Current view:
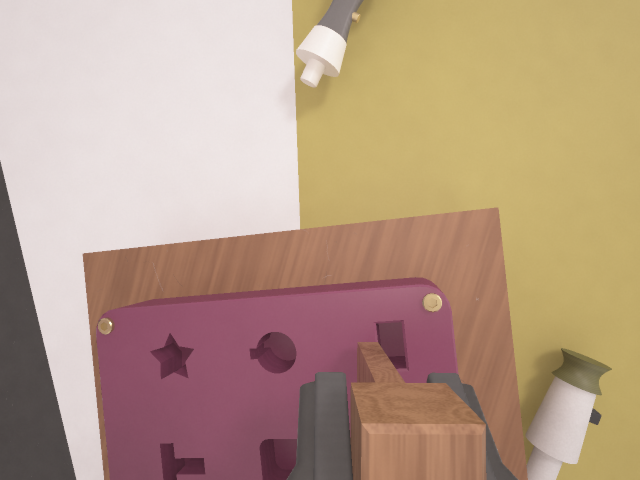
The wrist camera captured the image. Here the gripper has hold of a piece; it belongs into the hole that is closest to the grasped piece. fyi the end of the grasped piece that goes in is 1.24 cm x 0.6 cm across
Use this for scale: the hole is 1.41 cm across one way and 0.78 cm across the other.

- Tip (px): (367, 363)
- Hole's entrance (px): (391, 346)
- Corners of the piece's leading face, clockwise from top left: (357, 341), (377, 342), (377, 384), (356, 384)
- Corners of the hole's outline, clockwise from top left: (375, 324), (401, 322), (406, 369), (380, 370)
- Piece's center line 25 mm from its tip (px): (381, 393)
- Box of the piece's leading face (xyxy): [356, 341, 377, 384]
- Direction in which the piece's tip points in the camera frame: [-0.01, 0.03, 1.00]
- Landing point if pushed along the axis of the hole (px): (368, 357)
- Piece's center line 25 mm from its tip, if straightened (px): (360, 397)
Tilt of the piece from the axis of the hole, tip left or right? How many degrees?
11° left
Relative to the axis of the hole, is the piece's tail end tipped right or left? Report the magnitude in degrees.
11° right
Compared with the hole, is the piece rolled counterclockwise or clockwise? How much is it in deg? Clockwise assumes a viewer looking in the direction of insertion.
6° clockwise
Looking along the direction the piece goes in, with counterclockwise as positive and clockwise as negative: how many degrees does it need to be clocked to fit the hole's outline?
6°
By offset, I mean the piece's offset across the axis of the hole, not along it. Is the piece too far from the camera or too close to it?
Too far from the camera, by 4 mm.
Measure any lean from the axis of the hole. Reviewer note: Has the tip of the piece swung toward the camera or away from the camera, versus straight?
The tip has swung 3° away from the camera.
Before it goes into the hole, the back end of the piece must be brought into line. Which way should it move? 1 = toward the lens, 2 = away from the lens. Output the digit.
2
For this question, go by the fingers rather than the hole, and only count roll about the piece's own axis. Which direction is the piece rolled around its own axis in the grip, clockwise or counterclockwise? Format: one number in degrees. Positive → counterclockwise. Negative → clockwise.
0
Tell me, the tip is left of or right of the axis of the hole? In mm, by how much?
6 mm left
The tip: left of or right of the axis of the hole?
Left
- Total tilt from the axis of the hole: 11°
